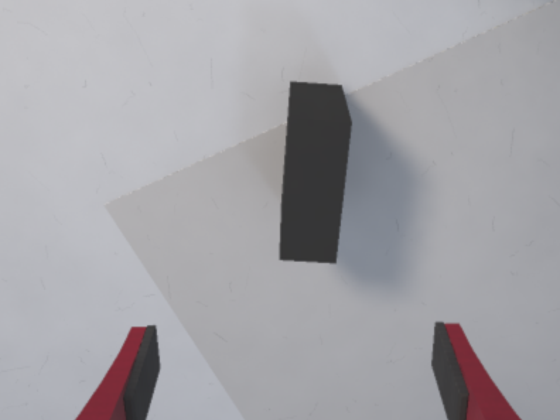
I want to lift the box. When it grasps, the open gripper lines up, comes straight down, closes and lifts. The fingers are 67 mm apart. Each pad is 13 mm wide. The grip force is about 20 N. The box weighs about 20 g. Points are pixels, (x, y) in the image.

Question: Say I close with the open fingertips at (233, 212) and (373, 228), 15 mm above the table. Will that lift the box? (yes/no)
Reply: yes
